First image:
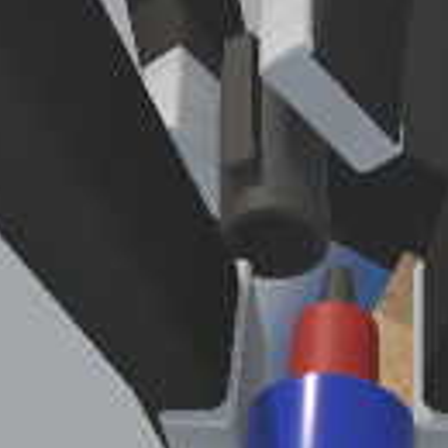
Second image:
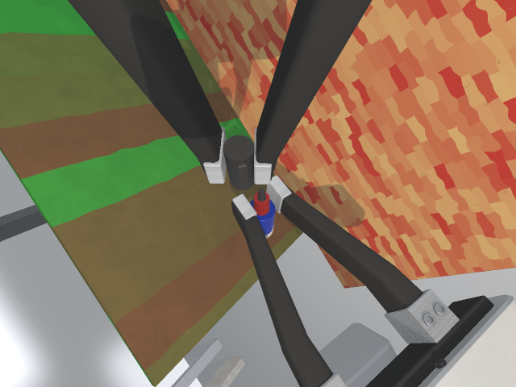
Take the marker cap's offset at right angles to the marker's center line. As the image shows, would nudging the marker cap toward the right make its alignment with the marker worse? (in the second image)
No
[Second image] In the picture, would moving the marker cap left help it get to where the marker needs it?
No
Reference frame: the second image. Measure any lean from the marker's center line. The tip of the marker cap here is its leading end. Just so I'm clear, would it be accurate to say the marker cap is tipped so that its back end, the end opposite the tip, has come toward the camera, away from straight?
Yes
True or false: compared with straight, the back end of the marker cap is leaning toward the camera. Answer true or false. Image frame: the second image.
true
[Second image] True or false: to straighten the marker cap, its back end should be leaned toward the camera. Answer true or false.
false
